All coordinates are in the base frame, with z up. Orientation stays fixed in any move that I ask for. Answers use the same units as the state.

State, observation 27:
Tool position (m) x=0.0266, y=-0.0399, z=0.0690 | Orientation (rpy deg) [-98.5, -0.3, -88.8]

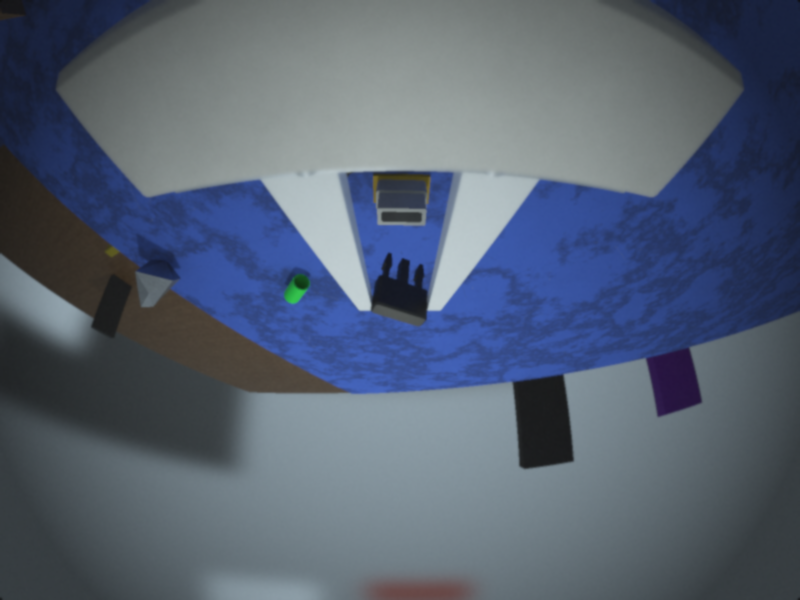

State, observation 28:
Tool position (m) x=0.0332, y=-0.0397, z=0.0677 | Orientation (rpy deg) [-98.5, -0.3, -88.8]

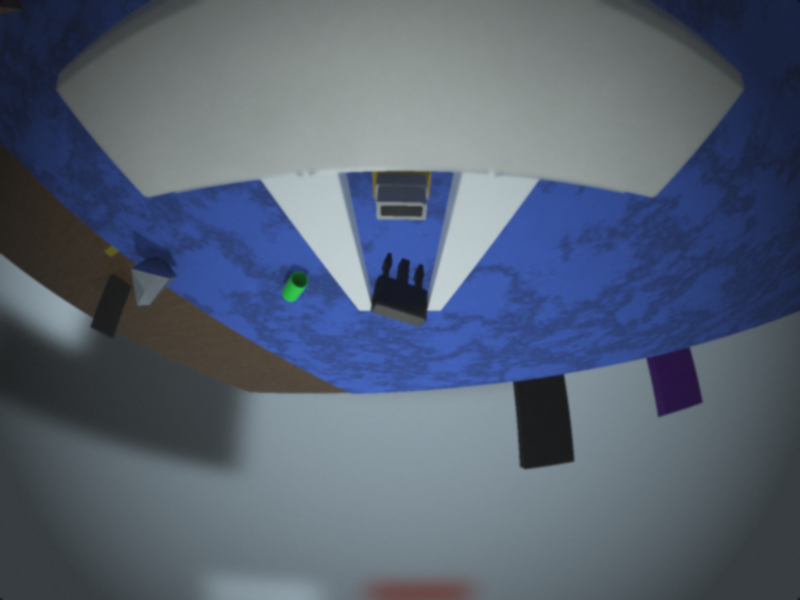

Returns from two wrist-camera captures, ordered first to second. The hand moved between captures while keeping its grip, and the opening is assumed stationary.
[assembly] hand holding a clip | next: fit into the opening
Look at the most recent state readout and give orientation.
[-98.5, -0.3, -88.8]

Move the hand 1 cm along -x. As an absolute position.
x=0.0232, y=-0.0397, z=0.0677
